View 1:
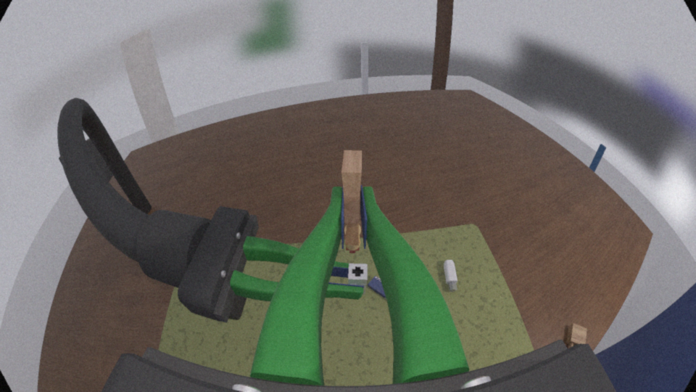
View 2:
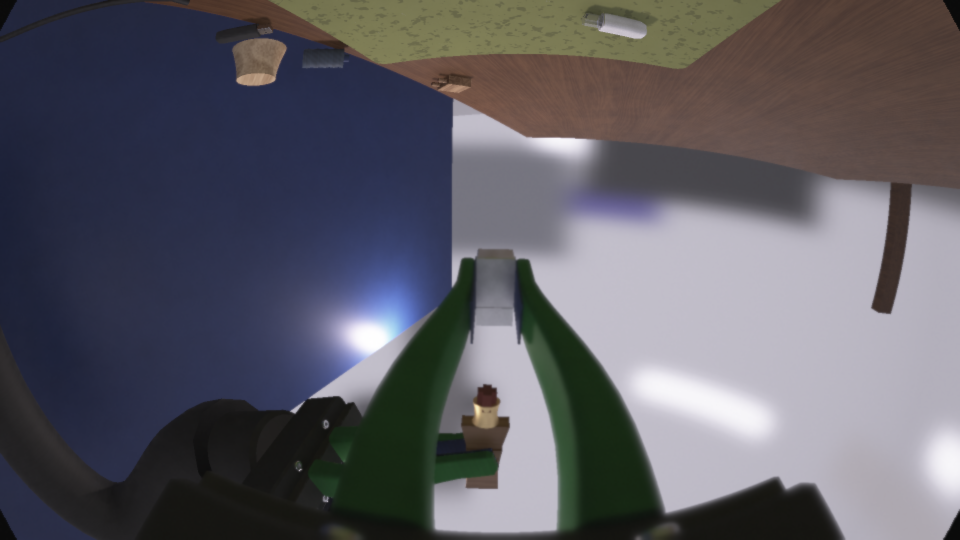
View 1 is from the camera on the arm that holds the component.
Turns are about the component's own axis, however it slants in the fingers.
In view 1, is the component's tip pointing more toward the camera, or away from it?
away
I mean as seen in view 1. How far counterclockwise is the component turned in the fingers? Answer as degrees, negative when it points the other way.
-3
